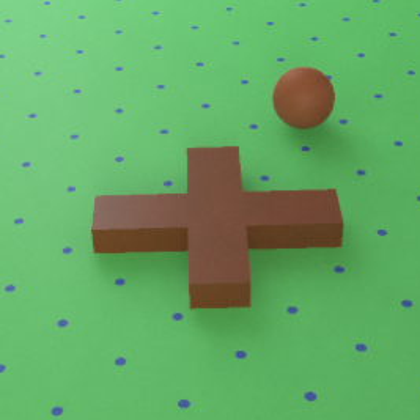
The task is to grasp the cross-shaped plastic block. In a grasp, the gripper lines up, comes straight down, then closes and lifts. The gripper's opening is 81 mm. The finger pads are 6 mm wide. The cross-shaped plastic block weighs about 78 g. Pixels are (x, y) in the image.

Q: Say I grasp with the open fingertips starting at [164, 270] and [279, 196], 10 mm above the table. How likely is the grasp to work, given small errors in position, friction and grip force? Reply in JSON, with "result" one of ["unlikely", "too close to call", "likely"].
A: {"result": "too close to call"}
